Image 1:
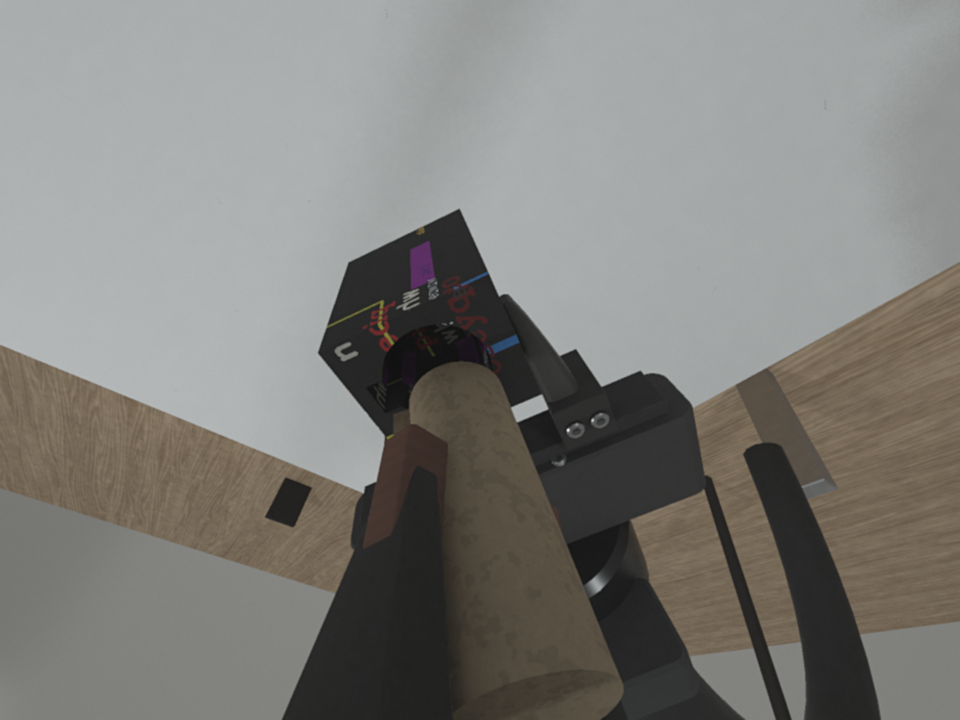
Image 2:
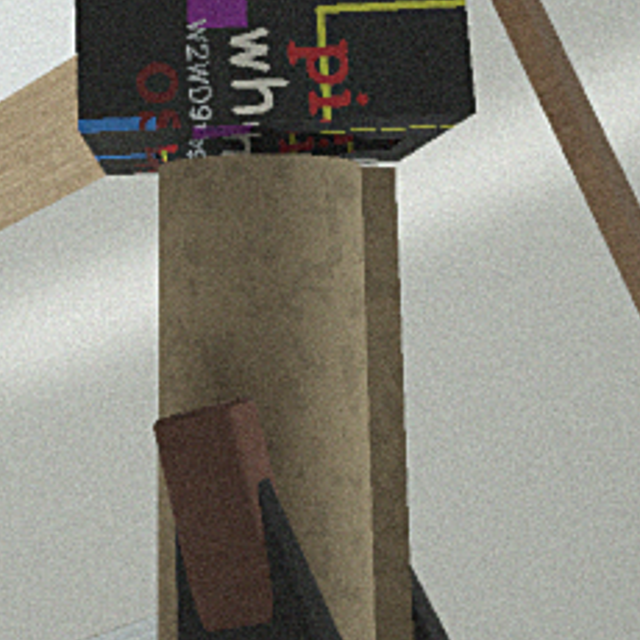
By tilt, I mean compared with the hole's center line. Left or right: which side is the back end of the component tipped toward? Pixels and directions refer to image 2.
Left

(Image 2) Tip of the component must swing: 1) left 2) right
1

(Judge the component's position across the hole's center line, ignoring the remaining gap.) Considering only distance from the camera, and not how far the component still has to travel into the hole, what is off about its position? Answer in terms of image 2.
It is too close to the camera

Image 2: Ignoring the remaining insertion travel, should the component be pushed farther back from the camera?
Yes.
